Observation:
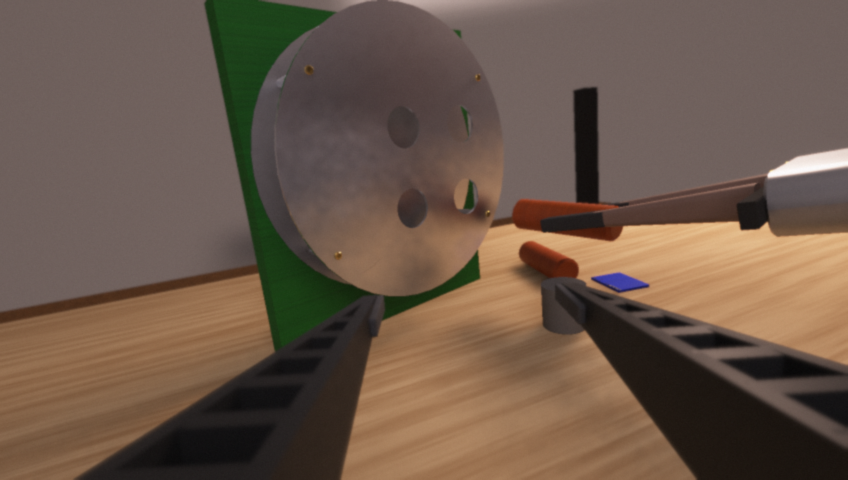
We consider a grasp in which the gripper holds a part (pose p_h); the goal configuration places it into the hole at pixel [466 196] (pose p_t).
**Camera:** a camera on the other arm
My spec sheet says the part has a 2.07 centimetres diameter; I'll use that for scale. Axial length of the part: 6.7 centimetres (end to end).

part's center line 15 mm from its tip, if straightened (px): (538, 214)
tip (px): (519, 213)
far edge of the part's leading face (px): (526, 213)
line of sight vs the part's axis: 55°
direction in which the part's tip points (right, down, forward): [-0.66, -0.14, 0.74]
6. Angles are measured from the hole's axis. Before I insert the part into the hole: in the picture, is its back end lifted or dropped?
Dropped
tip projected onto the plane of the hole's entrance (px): (502, 212)
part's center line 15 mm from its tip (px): (538, 215)
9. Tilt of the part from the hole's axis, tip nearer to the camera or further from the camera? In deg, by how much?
0°
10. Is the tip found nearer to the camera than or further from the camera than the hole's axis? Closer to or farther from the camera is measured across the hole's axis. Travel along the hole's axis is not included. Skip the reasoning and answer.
further
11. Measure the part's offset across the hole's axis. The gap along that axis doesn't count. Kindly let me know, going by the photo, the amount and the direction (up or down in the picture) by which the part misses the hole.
Down, 10.2 mm
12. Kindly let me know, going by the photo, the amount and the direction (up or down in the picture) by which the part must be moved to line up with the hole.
Up, 10.2 mm
